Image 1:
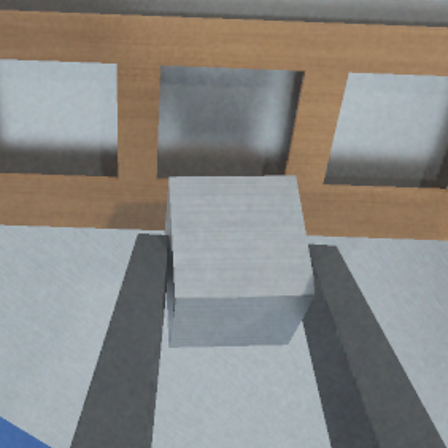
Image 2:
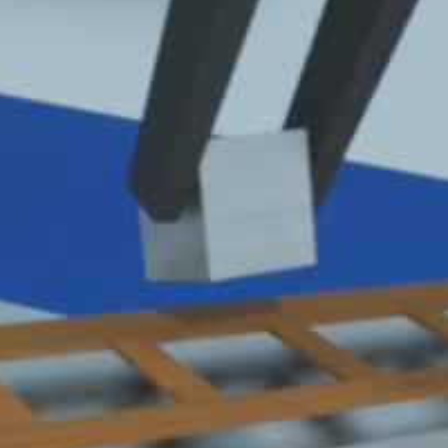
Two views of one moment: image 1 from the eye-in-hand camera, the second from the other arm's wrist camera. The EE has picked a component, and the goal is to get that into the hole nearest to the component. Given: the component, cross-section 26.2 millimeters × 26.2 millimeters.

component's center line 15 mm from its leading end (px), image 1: [231, 270]
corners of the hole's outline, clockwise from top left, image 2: [148, 338], [267, 325], [349, 379], [225, 396]
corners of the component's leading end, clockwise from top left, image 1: [169, 176], [295, 175], [272, 237], [164, 239]
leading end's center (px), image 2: [229, 272]
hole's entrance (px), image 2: [247, 358]

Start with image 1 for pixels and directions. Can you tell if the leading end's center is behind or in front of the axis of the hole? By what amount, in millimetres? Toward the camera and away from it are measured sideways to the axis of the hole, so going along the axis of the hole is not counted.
11.0 mm behind
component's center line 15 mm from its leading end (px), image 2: [222, 199]
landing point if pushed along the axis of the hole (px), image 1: [221, 170]

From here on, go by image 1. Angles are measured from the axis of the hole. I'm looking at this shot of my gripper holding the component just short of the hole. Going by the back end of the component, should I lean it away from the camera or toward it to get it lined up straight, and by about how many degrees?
Toward the camera, 19°

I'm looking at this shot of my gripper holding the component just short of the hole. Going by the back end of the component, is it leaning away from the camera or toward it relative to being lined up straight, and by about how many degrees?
Away from the camera, 19°
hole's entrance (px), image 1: [226, 130]

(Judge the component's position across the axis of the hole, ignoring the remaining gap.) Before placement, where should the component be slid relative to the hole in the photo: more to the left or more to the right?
It should be slid more to the right.
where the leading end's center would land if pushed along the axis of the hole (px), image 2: [220, 338]
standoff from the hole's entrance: 15.0 mm
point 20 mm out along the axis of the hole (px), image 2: [262, 267]
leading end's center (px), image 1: [225, 209]

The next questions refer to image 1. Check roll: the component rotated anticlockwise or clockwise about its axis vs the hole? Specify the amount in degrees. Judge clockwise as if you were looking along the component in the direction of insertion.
0°

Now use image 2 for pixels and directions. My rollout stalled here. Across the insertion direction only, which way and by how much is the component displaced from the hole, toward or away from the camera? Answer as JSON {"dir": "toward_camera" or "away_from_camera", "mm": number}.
{"dir": "away_from_camera", "mm": 9.1}
